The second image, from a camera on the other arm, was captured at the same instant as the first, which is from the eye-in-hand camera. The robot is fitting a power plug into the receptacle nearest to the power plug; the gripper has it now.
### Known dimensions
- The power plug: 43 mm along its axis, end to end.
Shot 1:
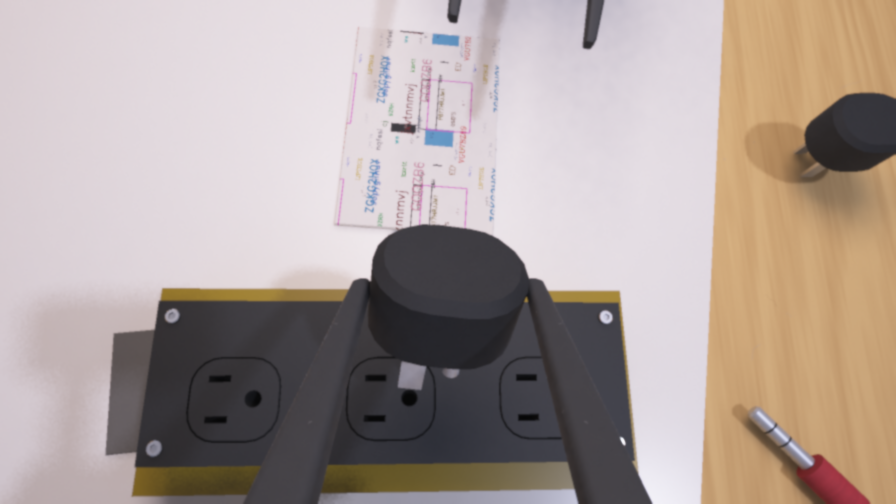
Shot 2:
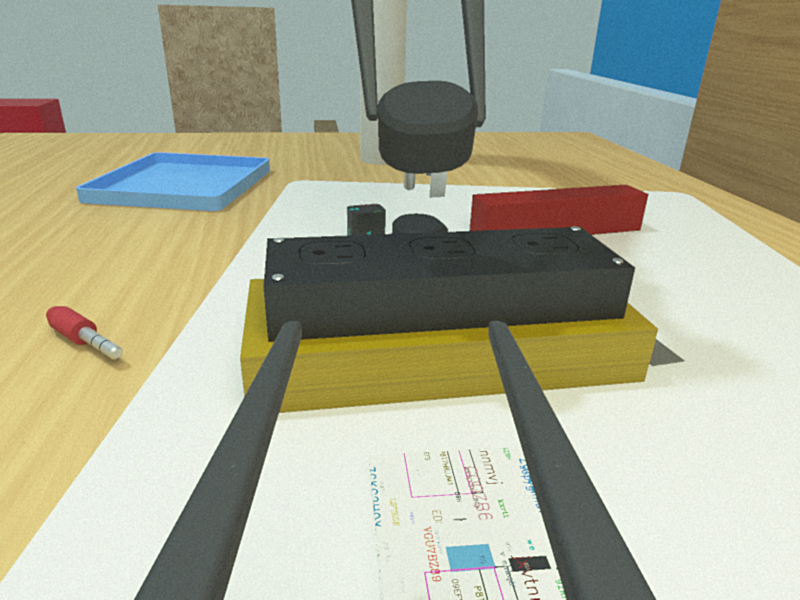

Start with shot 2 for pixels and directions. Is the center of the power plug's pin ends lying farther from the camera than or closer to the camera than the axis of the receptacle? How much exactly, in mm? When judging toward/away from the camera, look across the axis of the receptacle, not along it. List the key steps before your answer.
Tip at (423, 186), receptacle at (441, 247)
Gap along the axis ≈ 30.3 mm
Pushed straight in, it lands at (420, 253)
Its miss has a component of 7.0 px closer to the camera
Scale that way ≈ 0.82 px/mm
Offset = 7.0 / 0.82 = 8.5 mm
Answer: 8.5 mm closer
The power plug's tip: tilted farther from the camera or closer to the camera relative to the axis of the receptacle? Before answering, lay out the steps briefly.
If it were straight, the power plug would be seen about 74° from end-on
It's seen about 45° from end-on
Its back end leans 74 - 45 = 29° closer to the camera, so its tip points farther from the camera
Answer: farther
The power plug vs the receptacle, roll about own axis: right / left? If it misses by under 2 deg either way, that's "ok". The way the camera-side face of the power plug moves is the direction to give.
left
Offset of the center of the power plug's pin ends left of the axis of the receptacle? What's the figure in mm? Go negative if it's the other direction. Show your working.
Tip at (423, 186), receptacle at (441, 247)
Gap along the axis ≈ 30.3 mm
Pushed straight in, it lands at (420, 253)
Its miss has a component of 21.4 px left
Scale that way ≈ 2.22 px/mm
Offset = 21.4 / 2.22 = 9.6 mm
Answer: +9.6
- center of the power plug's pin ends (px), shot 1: (429, 369)
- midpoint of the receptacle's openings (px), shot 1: (391, 398)
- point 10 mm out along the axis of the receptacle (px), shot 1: (390, 396)
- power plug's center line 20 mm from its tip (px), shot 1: (439, 323)
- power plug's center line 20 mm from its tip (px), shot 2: (425, 149)
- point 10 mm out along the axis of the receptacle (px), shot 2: (443, 226)
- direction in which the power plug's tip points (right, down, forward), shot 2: [0.00, 0.56, 0.83]
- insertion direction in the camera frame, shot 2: [-0.02, 0.90, 0.44]
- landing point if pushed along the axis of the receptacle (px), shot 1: (426, 379)
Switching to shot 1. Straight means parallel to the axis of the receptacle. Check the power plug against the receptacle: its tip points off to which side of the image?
Left
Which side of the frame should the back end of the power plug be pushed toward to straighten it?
Left
